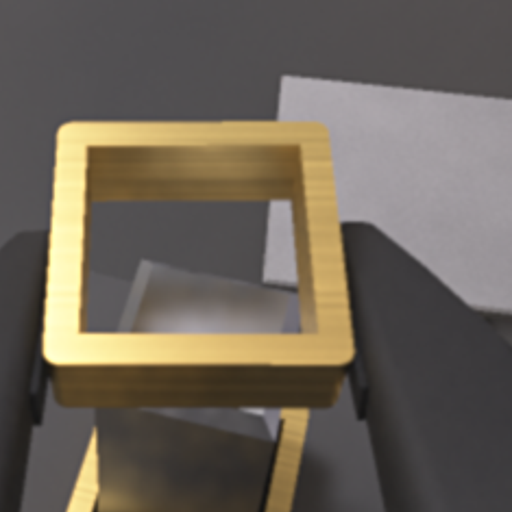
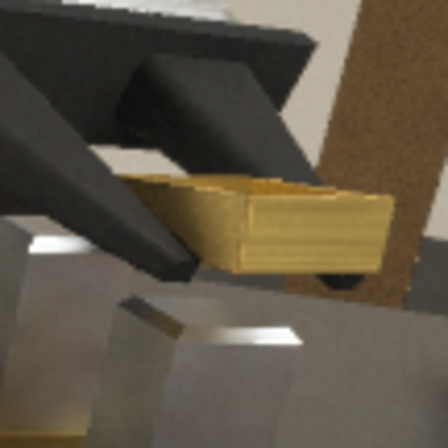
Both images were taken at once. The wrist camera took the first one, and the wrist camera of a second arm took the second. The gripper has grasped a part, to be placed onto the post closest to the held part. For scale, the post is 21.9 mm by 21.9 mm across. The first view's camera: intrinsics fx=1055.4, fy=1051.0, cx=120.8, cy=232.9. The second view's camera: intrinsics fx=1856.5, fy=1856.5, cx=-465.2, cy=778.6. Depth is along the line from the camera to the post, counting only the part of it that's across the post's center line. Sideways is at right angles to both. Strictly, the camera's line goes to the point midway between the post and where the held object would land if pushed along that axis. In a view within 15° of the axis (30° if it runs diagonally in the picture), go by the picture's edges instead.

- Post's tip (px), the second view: (209, 311)
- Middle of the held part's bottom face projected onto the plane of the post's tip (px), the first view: (188, 328)
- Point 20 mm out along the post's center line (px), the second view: (241, 186)
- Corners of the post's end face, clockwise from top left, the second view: (135, 295), (232, 298), (287, 328), (185, 325)

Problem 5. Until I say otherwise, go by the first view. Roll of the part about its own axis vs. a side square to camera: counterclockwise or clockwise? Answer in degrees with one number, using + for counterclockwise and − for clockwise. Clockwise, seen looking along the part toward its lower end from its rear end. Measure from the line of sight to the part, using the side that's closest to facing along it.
+3
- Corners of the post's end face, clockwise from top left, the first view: (152, 264), (289, 295), (262, 415), (114, 379)
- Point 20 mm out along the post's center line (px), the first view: (216, 233)
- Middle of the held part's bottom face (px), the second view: (237, 258)

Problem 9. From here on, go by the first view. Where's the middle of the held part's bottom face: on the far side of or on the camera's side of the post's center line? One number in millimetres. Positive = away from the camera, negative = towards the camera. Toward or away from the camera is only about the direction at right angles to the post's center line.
+0.9

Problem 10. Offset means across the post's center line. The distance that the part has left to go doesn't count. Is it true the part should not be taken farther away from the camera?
Yes
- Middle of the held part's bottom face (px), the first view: (192, 286)

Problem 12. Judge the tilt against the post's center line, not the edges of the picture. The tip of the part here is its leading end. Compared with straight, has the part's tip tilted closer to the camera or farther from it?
Farther from the camera.

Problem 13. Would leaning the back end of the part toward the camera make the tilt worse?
Yes
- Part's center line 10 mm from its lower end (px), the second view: (250, 194)
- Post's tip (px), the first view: (204, 335)

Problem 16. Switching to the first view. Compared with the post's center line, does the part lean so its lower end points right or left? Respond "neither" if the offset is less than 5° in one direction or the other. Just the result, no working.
neither
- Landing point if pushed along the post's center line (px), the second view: (223, 312)

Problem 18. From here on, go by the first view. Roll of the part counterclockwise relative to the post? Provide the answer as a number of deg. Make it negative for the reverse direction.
+15

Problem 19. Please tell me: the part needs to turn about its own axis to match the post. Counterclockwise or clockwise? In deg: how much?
Clockwise, 15°
